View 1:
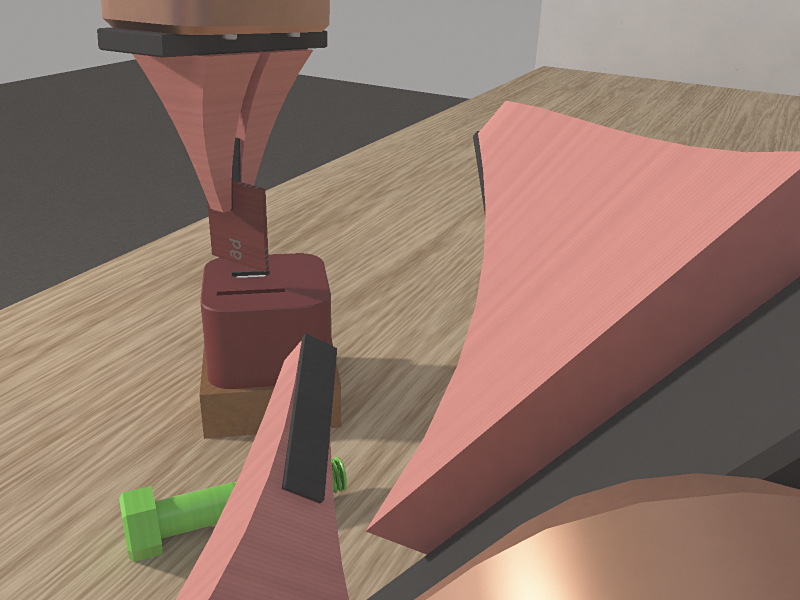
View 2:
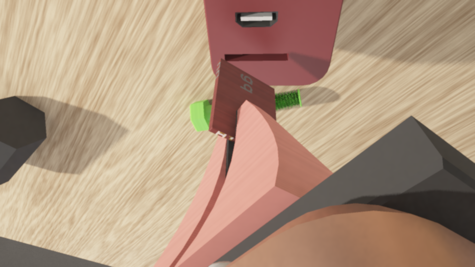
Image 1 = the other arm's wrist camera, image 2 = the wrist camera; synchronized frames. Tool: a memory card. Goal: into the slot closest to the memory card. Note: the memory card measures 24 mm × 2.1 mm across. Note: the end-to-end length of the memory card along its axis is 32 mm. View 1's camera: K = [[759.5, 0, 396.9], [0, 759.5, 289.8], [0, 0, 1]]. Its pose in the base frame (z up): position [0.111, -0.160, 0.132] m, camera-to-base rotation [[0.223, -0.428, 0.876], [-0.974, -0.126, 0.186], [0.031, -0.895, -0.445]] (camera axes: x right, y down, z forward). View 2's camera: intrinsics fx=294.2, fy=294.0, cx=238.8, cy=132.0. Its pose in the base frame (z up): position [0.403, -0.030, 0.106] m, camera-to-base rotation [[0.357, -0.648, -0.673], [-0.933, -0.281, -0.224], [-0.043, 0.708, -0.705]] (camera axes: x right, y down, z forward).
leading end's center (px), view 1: x=240, y=262
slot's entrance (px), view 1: x=251, y=291
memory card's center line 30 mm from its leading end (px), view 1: x=235, y=186
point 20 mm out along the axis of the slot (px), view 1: x=248, y=242
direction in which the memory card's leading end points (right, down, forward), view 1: [-0.05, 0.85, 0.52]
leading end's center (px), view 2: x=247, y=75
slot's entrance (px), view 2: x=256, y=57
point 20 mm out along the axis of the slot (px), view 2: x=256, y=87
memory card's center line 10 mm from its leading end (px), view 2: x=246, y=94
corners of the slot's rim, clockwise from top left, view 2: x=224, y=54, x=288, y=53, x=288, y=60, x=224, y=61
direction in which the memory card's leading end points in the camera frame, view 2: [0.04, -0.77, 0.64]
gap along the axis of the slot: 12 mm
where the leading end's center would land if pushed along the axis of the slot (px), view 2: x=248, y=57
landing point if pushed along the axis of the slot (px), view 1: x=242, y=292
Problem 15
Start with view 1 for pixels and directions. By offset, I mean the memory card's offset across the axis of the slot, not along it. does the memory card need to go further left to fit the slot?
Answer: no
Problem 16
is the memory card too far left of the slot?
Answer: yes
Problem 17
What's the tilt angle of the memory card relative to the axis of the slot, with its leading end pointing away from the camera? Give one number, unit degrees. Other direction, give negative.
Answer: +5
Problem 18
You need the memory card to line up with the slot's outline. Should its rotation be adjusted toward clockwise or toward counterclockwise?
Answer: It should be adjusted toward counterclockwise.
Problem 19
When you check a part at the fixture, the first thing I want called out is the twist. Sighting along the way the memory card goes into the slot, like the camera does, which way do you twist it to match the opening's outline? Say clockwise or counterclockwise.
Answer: counterclockwise
